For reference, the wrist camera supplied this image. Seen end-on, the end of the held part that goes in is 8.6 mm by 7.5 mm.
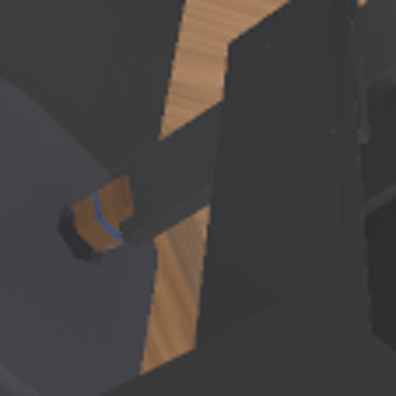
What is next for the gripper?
Roll the held part 22° clockwise, as seen from its tail end. Then push it straight in.
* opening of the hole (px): (80, 235)
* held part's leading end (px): (93, 227)
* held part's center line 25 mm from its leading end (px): (226, 145)
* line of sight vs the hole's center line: 56°
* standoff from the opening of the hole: 2 mm
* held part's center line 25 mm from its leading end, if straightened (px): (228, 146)
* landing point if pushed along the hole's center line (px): (81, 234)
